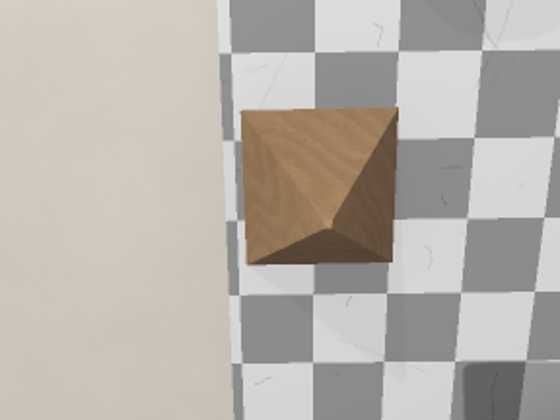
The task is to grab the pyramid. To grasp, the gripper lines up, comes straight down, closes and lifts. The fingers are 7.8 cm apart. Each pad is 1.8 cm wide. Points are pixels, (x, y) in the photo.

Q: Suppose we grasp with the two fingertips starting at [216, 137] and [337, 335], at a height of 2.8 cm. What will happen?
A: It slips out as the fingers close.
